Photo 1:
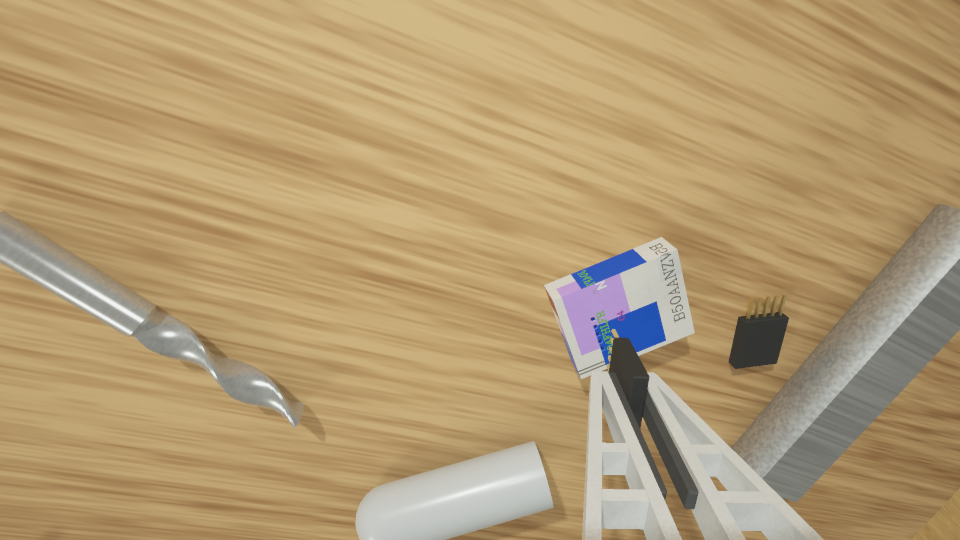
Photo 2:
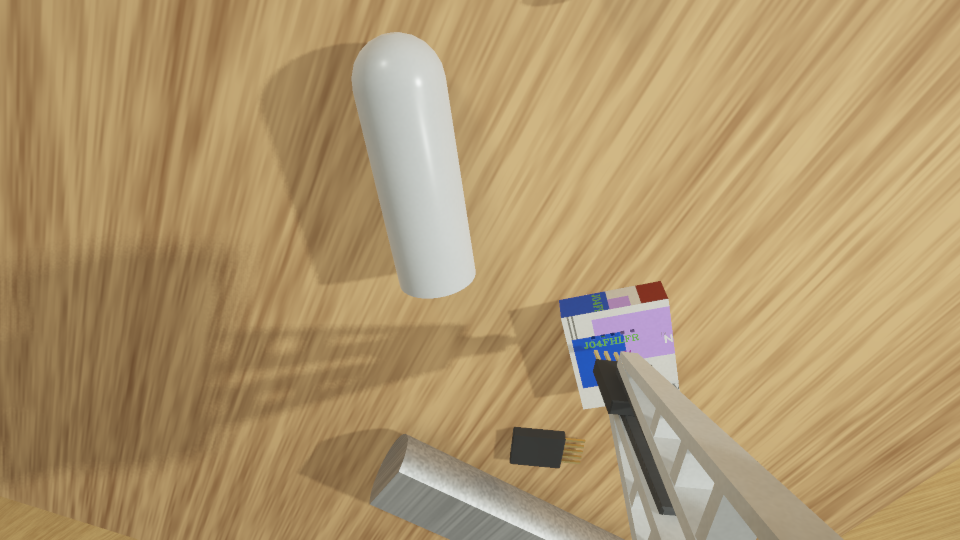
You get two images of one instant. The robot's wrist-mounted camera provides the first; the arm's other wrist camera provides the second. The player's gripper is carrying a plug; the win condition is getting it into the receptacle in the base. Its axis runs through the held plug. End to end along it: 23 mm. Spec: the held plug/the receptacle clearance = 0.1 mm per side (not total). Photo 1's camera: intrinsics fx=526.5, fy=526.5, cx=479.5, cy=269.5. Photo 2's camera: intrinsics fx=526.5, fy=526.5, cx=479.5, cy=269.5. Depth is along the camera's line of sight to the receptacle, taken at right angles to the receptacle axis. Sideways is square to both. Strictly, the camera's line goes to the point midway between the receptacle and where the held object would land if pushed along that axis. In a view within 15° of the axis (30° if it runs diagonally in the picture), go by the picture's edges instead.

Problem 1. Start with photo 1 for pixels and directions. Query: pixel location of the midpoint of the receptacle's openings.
x=598, y=334
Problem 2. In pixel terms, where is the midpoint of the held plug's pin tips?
x=610, y=348
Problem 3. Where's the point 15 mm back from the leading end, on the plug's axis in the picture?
x=626, y=382
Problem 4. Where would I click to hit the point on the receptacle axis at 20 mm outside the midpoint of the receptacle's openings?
x=629, y=381
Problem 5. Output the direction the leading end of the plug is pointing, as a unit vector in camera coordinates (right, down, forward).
[-0.01, -0.38, 0.92]
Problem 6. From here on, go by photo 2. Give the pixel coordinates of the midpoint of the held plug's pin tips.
x=615, y=353
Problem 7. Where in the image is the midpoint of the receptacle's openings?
x=612, y=334
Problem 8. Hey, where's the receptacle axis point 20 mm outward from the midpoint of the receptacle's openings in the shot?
x=625, y=388
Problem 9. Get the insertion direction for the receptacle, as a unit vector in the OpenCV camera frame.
[0.07, -0.51, 0.86]
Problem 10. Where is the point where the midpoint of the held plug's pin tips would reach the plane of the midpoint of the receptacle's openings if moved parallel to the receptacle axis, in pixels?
x=611, y=337
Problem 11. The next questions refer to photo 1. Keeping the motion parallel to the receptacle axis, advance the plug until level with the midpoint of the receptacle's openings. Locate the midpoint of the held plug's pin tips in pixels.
x=601, y=334
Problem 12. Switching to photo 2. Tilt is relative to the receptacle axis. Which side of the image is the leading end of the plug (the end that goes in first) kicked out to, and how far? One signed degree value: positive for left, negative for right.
6.6°
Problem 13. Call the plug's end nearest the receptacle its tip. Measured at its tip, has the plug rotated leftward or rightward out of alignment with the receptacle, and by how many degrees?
Leftward, 6.6°
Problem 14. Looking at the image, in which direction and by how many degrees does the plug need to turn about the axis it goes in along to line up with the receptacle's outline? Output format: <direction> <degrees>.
counterclockwise 22.4
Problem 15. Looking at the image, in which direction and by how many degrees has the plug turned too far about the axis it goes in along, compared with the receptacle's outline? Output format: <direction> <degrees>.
clockwise 22.4
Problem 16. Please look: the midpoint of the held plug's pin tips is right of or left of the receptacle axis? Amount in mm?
0.4 mm left
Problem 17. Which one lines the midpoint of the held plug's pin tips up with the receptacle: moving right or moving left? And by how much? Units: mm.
0.4 mm right
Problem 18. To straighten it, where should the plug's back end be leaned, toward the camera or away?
It should be leaned away from the camera.
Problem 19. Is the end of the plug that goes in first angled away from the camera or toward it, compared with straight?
away
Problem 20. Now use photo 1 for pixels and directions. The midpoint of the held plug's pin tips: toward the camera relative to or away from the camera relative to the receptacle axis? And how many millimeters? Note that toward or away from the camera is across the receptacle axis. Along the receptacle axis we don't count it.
0.5 mm away
